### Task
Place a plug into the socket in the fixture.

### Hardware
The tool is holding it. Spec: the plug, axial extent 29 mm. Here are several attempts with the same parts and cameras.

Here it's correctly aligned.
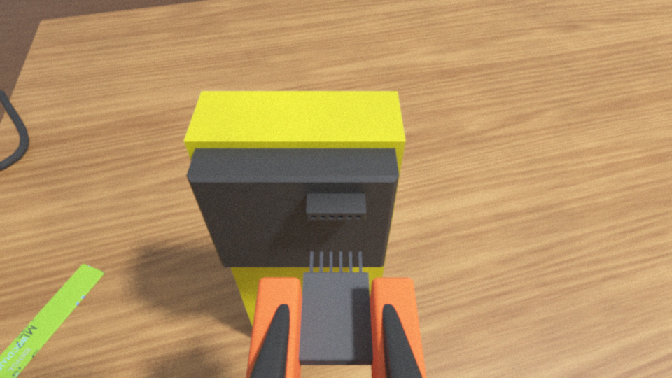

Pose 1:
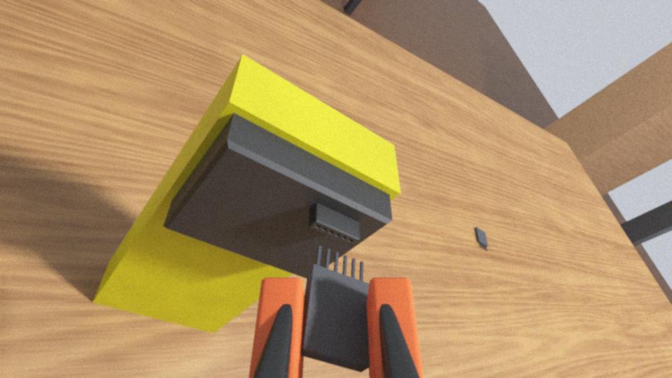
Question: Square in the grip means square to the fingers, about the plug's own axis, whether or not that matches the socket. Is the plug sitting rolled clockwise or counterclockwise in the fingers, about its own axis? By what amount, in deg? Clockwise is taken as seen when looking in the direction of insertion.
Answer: clockwise, 28°
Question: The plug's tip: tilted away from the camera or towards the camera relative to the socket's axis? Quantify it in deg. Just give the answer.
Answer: away, 3°
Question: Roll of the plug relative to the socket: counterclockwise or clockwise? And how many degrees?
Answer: counterclockwise, 9°
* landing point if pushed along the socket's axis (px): (340, 209)
